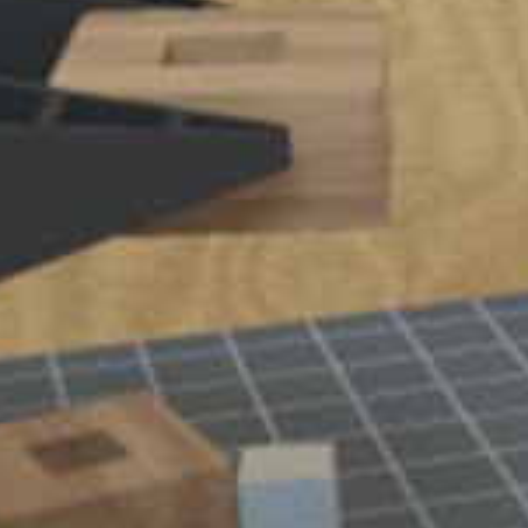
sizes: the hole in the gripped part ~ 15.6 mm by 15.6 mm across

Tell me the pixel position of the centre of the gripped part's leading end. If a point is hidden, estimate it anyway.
(237, 183)
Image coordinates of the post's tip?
(285, 462)
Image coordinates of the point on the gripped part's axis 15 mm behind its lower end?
(226, 74)
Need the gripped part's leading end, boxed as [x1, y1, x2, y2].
[60, 131, 393, 241]
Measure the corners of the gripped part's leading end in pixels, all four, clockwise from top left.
(100, 141), (393, 131), (389, 229), (60, 241)
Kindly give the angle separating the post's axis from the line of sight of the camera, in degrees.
67°
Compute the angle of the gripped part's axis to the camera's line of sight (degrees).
72°
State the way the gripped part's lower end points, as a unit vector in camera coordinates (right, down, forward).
[0.01, 0.87, 0.49]
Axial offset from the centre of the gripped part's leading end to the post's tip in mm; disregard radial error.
40 mm
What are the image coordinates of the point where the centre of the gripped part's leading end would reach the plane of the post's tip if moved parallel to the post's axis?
(266, 455)
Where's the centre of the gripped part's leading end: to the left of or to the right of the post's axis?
Left
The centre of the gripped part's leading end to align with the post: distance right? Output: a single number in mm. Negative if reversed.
3
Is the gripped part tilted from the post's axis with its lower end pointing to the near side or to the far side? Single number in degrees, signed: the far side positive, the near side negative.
2
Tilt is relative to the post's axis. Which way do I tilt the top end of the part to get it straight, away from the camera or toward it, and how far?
Away from the camera, 2 degrees
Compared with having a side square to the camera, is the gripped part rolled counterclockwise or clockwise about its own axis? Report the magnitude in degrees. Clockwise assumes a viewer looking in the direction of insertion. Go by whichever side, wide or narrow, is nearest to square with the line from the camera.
Clockwise, 6°
